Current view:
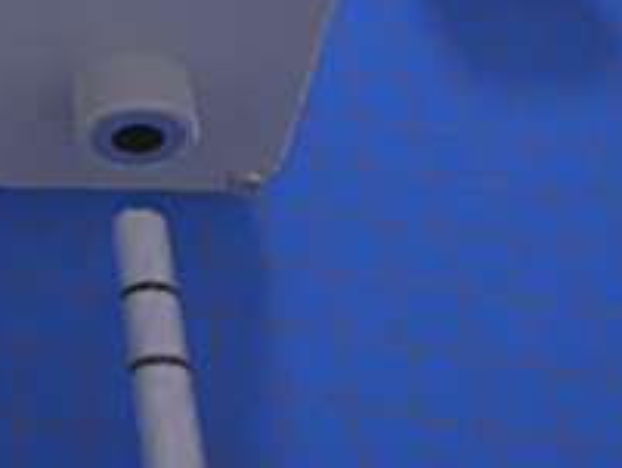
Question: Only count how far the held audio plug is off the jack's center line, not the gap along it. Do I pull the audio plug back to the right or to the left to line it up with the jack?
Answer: right
